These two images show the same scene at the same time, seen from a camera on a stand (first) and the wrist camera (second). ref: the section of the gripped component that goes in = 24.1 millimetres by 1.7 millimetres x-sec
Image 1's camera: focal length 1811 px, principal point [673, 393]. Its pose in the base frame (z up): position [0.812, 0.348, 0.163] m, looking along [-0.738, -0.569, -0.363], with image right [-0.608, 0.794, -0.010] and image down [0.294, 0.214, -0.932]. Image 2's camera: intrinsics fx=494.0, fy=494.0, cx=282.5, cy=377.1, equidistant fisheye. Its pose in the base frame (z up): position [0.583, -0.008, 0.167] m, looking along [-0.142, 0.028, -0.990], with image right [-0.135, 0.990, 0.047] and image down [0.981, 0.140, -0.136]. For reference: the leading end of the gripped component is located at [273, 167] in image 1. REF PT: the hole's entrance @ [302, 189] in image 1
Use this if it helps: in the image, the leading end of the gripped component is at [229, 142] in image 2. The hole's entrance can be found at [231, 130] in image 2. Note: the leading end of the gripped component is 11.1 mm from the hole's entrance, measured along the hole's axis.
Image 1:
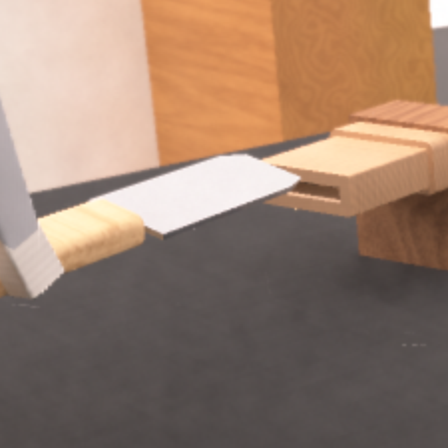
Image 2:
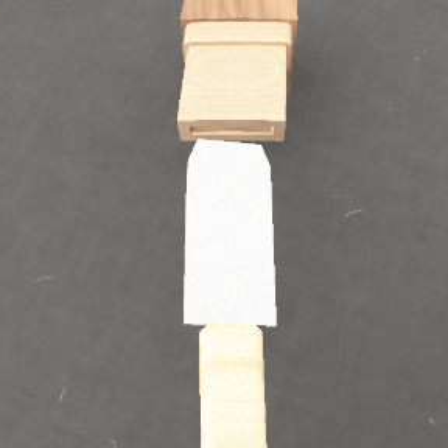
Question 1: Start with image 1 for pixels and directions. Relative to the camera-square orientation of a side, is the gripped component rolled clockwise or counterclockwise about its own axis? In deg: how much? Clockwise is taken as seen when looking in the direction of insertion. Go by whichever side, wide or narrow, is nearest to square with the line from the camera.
clockwise, 34°
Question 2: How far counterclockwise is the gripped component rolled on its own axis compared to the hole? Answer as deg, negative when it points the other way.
-13
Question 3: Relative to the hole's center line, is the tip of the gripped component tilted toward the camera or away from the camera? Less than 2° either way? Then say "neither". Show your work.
Tip at [273, 167]
50 mm back along its center line: [143, 213]
If it were straight, that would be at [136, 211]
The difference has a component of 6.1 px toward the camera
At about 2.73 px/mm, that's 6.1 / 2.73 = 2.2 mm
Its rear end leans asin(2.2 / 50) = 3° that way, so its tip points away from the camera
Answer: away
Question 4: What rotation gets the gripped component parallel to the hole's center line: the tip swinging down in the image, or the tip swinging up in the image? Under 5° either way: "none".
none
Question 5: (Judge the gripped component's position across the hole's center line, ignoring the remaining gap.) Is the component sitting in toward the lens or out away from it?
in
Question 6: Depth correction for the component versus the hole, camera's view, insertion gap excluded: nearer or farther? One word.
farther
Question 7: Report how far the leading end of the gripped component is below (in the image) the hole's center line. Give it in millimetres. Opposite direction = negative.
-8.1
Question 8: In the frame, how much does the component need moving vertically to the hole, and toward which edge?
8.1 mm, toward the bottom edge
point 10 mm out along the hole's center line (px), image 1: [277, 197]
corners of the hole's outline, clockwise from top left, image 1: [266, 178], [337, 189], [338, 200], [267, 189]
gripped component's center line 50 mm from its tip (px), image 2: [230, 301]
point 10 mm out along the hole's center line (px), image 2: [229, 155]
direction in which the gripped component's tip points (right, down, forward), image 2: [-0.04, -0.99, 0.13]
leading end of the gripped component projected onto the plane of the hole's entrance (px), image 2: [231, 114]
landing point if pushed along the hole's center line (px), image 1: [300, 158]
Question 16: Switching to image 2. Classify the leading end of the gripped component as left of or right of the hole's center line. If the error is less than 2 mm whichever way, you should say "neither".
neither
